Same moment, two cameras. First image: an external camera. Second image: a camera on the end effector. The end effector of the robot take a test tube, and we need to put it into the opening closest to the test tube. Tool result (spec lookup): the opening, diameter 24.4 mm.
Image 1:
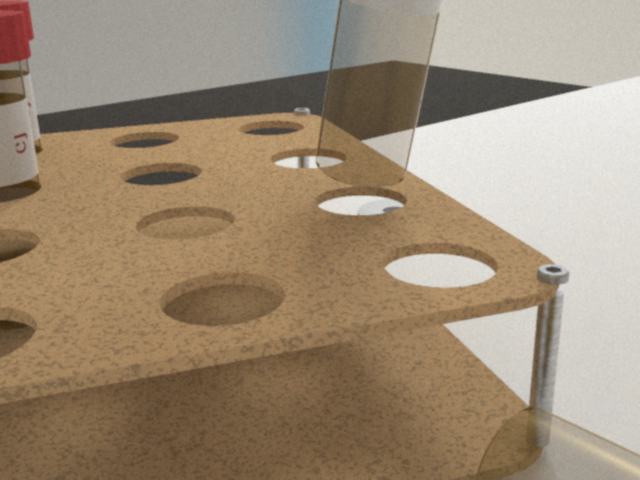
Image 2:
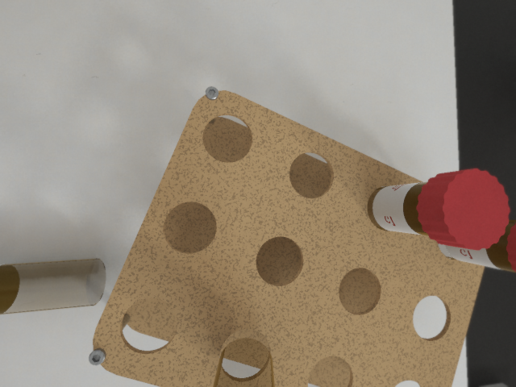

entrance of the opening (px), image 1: (360, 200)
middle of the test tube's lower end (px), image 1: (360, 170)
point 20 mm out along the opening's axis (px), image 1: (360, 125)
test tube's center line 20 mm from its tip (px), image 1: (373, 96)
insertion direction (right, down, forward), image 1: [0.02, 0.93, 0.36]
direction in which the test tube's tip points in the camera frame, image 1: [-0.14, 0.88, 0.46]
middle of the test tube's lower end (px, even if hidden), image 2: (246, 363)
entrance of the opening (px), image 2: (245, 355)
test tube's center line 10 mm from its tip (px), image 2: (244, 379)
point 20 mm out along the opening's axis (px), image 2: (252, 382)
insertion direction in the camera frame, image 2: [-0.19, 0.05, 0.98]
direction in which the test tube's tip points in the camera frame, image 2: [0.00, 0.00, 1.00]
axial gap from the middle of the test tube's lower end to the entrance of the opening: 9 mm
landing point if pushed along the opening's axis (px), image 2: (243, 352)
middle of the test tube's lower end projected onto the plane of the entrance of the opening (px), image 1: (360, 201)
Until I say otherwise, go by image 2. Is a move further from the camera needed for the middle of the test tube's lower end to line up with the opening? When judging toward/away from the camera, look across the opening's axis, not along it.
yes
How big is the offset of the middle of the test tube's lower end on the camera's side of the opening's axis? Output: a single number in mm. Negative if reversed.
+1
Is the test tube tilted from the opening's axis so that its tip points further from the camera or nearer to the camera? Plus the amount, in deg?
0°
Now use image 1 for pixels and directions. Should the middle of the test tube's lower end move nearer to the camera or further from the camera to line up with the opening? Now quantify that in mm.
further, 2 mm
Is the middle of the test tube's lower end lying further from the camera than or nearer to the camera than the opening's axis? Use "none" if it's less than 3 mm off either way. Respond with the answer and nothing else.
none
